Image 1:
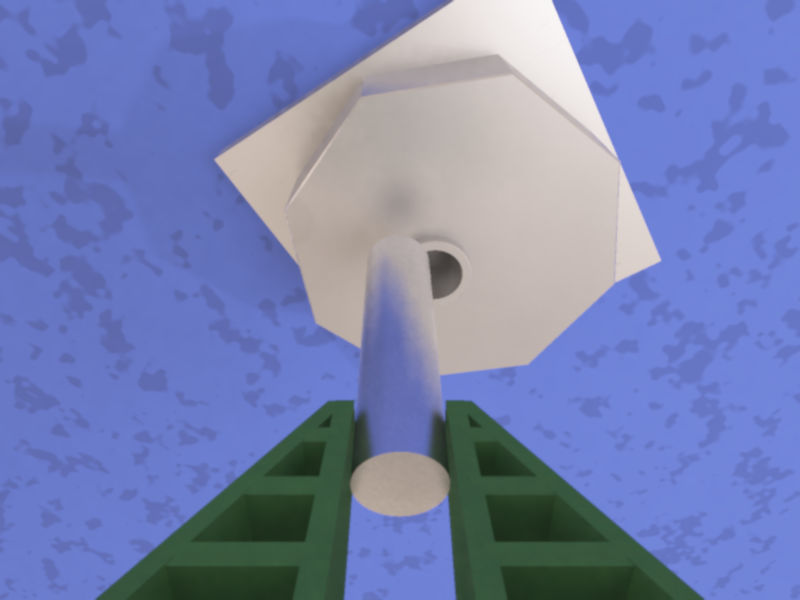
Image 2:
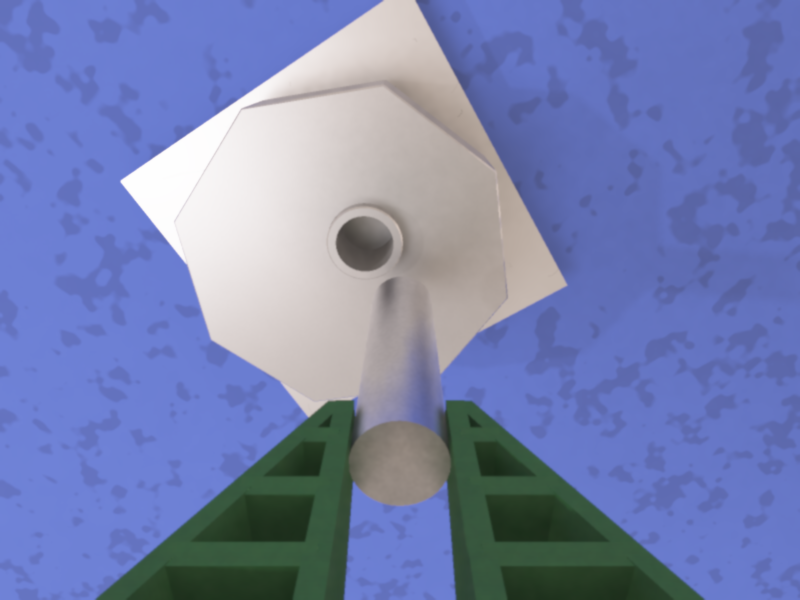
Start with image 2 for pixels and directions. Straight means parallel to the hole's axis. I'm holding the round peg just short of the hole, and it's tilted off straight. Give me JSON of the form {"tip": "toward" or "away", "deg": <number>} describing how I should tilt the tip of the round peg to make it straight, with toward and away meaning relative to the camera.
{"tip": "toward", "deg": 2}
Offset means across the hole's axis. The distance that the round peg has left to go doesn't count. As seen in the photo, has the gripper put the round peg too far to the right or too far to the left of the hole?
It has put it too far to the right.
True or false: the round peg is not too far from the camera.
False
